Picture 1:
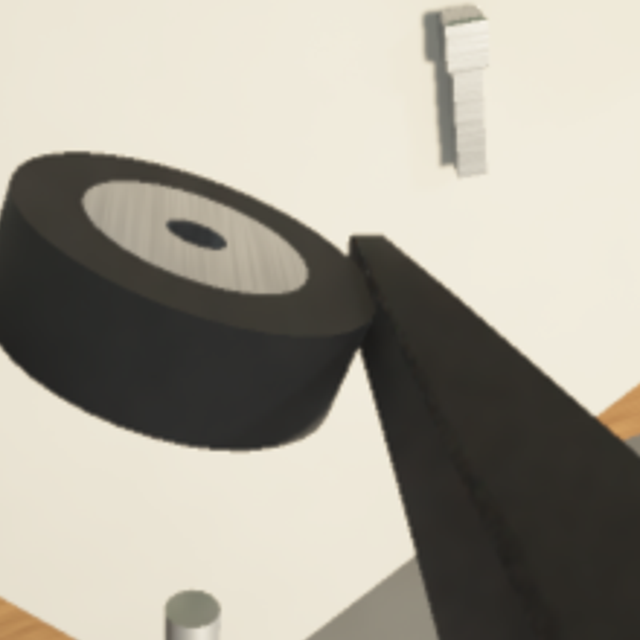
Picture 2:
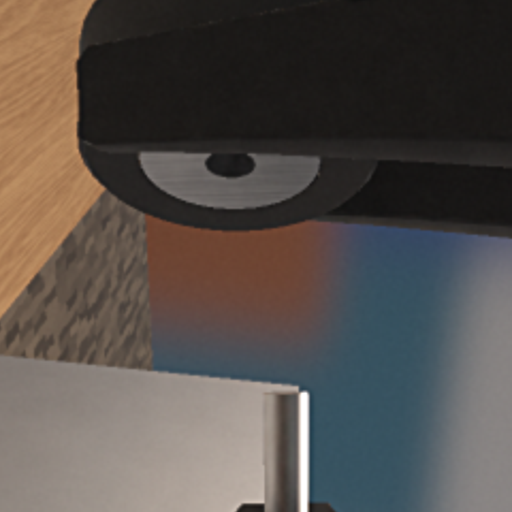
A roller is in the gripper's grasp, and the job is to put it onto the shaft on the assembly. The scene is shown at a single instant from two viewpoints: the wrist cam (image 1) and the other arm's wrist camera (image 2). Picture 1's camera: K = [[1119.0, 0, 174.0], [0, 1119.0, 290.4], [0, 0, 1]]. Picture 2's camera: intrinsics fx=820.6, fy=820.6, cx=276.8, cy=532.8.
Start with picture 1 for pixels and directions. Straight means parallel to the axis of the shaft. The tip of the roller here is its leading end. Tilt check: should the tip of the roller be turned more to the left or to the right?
right

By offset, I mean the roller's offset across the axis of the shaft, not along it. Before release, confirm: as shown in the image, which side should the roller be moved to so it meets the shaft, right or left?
Right

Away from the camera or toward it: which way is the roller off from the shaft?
away
